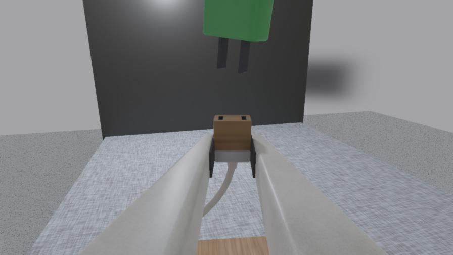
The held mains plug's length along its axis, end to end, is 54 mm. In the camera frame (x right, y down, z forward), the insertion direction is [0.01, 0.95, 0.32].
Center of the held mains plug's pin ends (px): [231, 70]
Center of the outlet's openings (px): [232, 117]
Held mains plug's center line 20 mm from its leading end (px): [235, 28]
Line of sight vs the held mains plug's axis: 79.2°
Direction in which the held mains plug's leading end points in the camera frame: [-0.08, 0.91, 0.40]
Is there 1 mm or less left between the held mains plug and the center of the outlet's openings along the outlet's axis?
No
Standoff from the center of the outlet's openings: 26.1 mm
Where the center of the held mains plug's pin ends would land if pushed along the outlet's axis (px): [231, 120]
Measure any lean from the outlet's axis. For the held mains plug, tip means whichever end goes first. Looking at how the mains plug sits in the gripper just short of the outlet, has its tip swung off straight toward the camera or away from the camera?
Its tip has swung 4.6° away from the camera.
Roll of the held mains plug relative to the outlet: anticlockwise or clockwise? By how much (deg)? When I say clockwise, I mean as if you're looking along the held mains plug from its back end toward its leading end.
Clockwise, 32.7°
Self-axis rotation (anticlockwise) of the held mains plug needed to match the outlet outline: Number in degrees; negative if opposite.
32.7
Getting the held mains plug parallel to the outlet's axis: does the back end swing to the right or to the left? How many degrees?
Left, 5.4°
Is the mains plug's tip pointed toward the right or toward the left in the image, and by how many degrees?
Toward the left, 5.4°
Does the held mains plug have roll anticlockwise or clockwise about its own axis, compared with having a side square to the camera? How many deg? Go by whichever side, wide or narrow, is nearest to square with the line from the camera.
Clockwise, 32.1°
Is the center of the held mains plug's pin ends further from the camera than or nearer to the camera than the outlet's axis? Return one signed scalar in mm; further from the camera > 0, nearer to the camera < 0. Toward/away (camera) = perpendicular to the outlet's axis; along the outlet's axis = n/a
-4.2
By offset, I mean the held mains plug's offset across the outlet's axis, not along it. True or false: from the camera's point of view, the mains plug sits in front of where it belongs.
True
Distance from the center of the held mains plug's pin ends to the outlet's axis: 4.2 mm
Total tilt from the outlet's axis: 7.1°
